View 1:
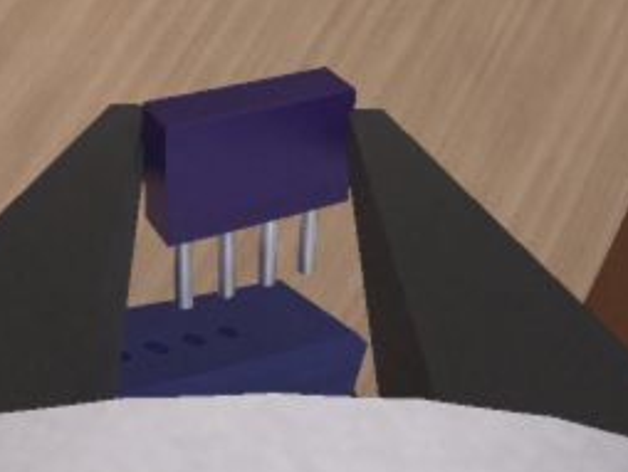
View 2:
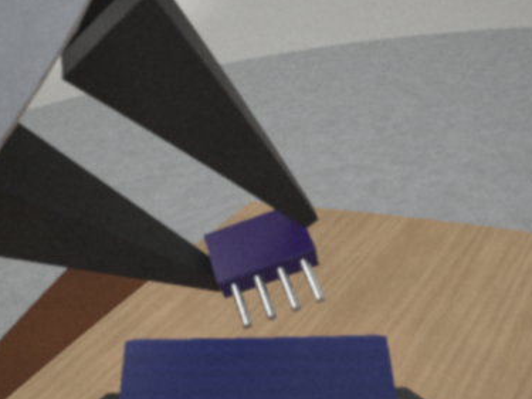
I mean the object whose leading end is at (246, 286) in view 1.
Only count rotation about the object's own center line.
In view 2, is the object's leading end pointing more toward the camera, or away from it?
toward
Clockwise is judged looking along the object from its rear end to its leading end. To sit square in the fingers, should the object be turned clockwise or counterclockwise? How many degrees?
clockwise, 27°
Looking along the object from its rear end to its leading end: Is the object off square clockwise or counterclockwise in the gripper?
counterclockwise
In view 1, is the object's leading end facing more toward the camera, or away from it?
away
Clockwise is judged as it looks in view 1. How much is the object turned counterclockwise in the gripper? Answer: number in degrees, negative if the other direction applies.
27
